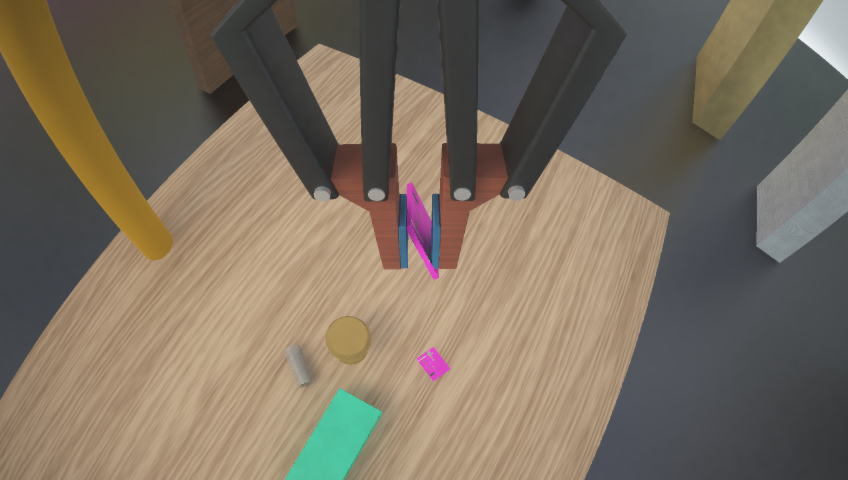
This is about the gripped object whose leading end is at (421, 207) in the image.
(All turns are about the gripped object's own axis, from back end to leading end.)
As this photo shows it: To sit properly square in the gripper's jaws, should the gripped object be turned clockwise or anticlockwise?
Clockwise
